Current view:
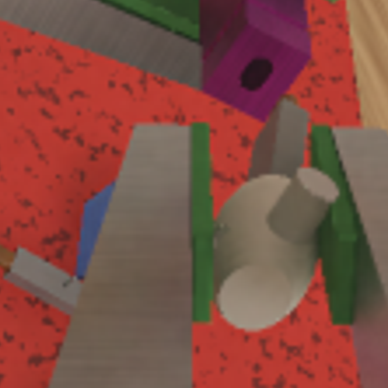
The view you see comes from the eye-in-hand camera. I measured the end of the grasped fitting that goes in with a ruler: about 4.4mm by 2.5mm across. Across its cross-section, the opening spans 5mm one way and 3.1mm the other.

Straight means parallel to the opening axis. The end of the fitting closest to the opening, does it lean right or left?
It leans right.
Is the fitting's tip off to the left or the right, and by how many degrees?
The right, 6°
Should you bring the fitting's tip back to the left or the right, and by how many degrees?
The left, 6°
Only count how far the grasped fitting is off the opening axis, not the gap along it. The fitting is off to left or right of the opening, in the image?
Right
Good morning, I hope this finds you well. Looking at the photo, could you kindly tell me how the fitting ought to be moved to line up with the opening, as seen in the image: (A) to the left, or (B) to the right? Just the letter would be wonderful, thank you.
A
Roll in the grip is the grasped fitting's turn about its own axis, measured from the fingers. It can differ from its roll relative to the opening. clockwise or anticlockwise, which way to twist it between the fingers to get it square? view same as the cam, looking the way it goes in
anticlockwise
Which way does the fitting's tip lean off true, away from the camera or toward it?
Away
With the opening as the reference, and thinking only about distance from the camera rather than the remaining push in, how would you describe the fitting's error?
Further from the camera than the target
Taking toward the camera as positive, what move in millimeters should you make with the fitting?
1.0 mm
